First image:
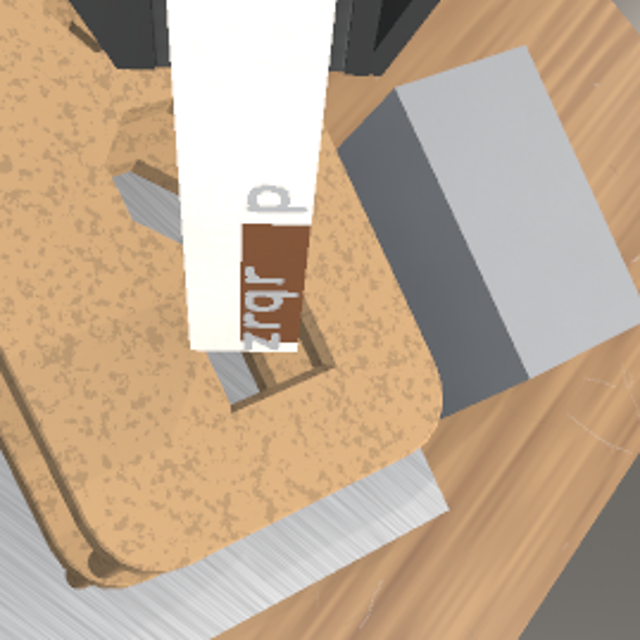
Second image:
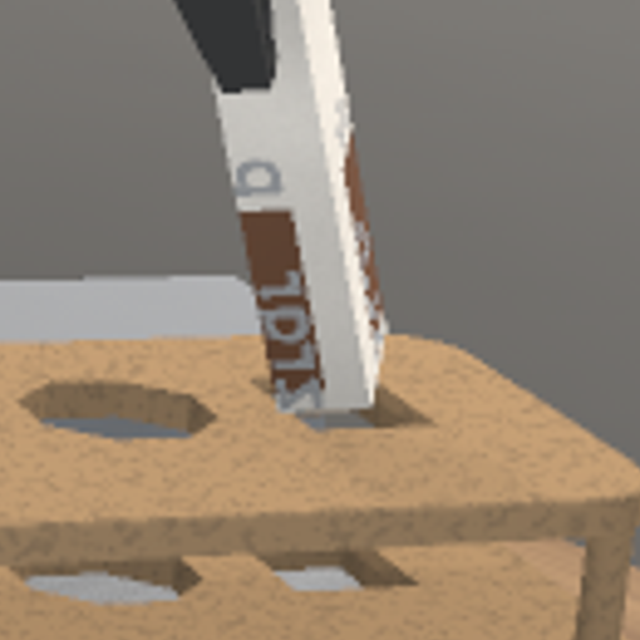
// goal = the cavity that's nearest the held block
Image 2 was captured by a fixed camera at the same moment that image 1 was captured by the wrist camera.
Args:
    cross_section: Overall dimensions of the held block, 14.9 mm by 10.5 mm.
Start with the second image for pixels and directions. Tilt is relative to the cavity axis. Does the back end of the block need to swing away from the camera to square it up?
Yes
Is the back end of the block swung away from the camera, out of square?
No
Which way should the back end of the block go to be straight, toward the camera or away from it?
Away from the camera, by 21°.
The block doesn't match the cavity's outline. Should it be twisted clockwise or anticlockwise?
anticlockwise
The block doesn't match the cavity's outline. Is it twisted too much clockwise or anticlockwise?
clockwise
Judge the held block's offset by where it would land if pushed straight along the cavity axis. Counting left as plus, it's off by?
1 mm
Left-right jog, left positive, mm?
-1 mm
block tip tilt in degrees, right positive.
13
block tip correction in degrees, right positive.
-13
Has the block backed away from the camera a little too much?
No
